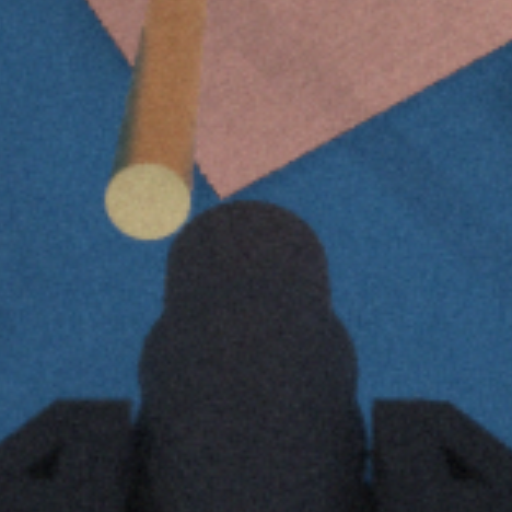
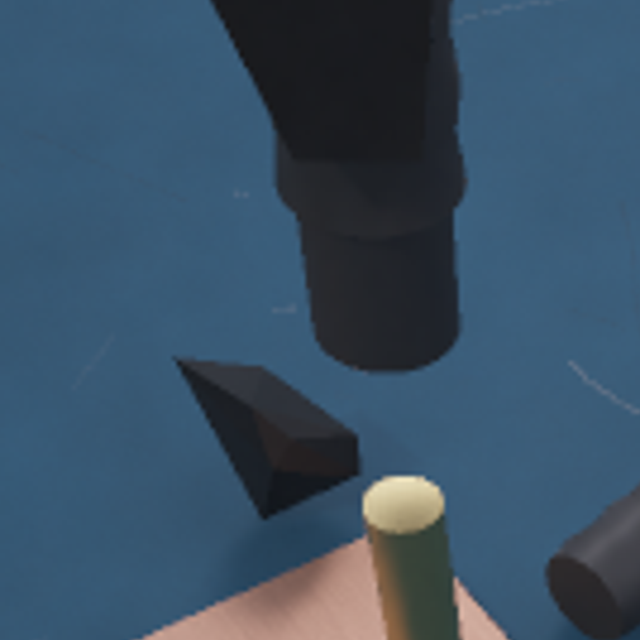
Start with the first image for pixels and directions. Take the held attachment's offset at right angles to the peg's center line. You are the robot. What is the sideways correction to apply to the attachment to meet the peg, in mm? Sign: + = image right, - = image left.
-7.4 mm

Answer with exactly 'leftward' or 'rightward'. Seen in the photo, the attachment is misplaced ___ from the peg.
rightward

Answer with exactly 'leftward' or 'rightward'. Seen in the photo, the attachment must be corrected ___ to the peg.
leftward

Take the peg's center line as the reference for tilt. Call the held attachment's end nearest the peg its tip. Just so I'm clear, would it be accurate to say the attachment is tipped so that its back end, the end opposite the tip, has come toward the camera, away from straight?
No

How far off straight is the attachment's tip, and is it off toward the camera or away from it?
2°, toward the camera

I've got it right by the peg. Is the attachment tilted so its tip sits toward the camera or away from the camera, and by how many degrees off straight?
Tip toward the camera, 2°
